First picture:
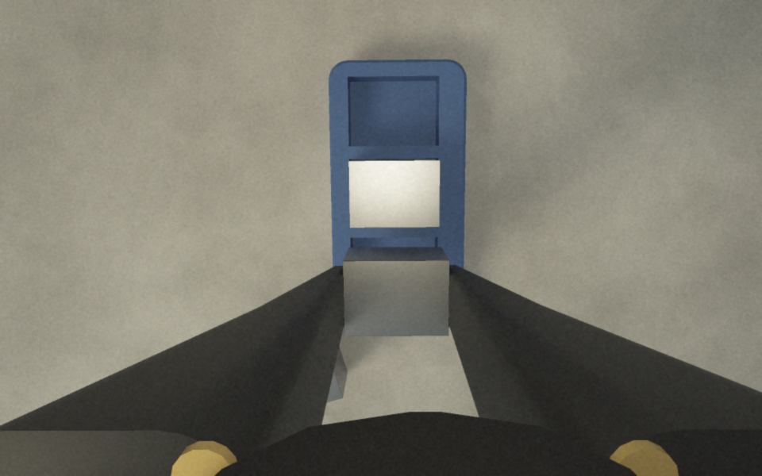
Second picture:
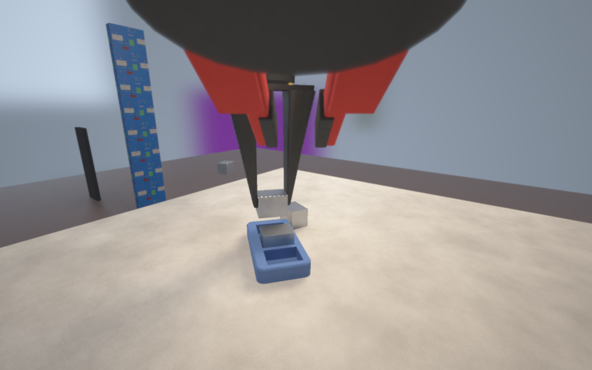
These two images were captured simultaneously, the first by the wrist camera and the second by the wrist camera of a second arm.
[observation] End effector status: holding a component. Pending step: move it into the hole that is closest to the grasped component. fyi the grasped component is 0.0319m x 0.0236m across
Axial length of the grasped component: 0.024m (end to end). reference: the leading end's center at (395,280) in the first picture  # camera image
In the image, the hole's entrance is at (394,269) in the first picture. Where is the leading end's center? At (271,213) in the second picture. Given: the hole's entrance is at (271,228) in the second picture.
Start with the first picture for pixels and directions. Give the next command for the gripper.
It's lined up and straight, so guide it straight in.
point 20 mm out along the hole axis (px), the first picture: (395,281)
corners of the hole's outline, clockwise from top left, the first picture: (350,237), (437,237), (437,300), (351,301)
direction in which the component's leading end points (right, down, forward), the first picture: [0.01, -0.15, 0.99]
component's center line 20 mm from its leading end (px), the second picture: (271,196)
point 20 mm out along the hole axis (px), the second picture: (271,211)
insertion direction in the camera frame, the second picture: [-0.02, 0.96, 0.29]
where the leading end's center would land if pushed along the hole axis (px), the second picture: (271,228)
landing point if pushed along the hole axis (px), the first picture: (394,269)
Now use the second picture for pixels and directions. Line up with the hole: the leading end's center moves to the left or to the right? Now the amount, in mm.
0.0 mm
